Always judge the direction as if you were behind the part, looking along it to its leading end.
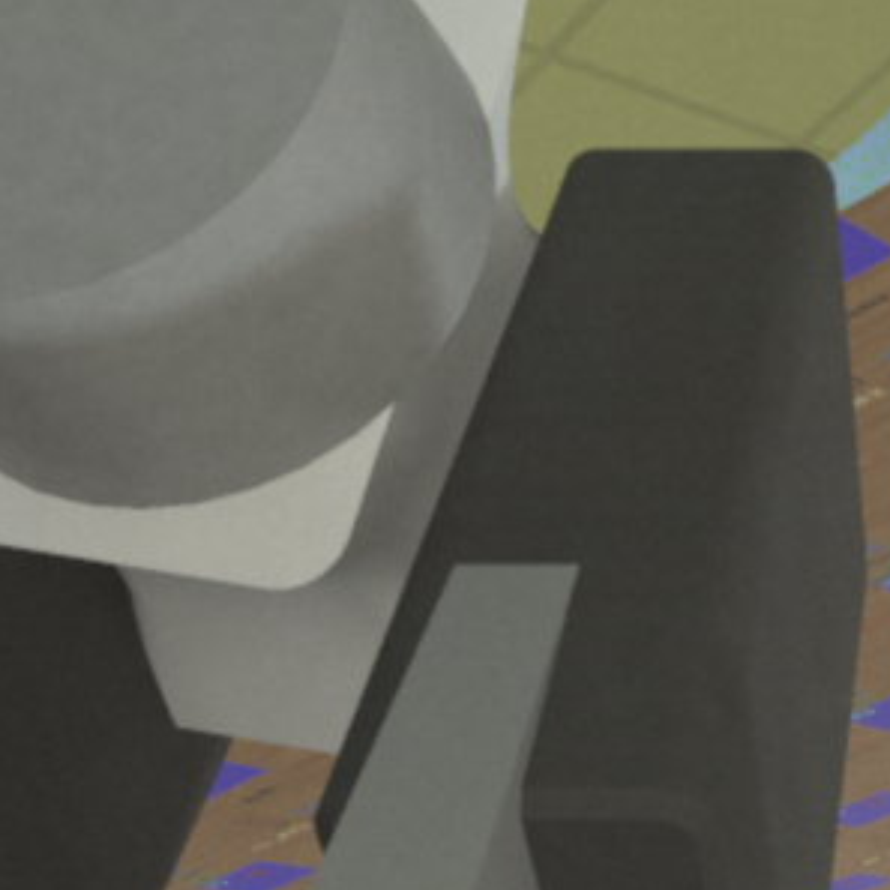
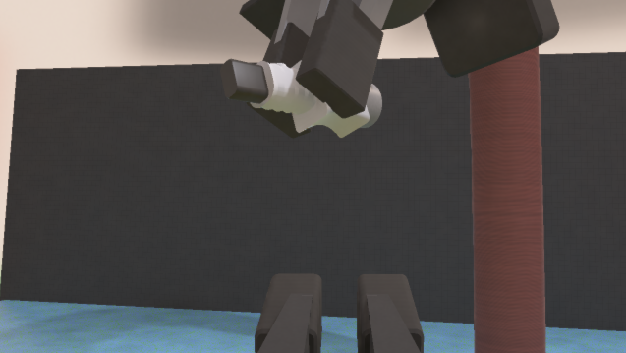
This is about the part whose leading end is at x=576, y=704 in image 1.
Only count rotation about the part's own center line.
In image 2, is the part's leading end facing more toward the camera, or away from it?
Toward

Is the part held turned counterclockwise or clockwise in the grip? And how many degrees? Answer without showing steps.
Clockwise, 10°

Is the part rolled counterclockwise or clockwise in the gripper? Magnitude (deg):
Clockwise, 10°
